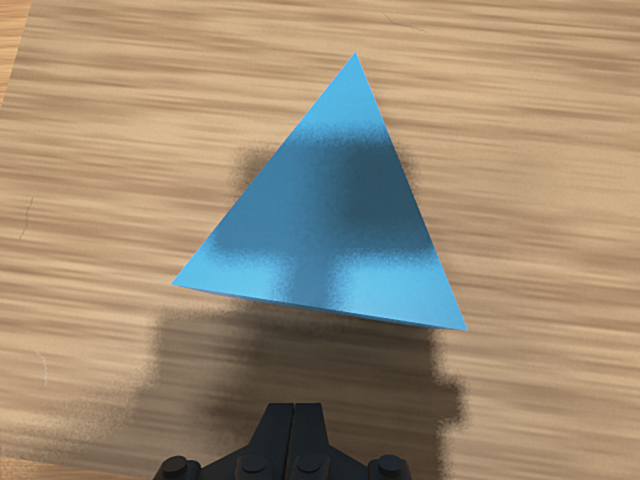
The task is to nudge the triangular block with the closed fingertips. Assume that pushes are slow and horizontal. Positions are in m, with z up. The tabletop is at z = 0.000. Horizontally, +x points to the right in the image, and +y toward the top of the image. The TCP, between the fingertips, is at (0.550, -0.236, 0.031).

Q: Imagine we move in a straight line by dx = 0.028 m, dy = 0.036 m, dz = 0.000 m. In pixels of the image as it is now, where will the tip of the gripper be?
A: (399, 289)

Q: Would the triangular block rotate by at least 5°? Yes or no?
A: Yes

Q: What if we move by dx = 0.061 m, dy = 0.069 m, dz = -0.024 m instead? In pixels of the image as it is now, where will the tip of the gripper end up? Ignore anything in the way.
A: (484, 198)
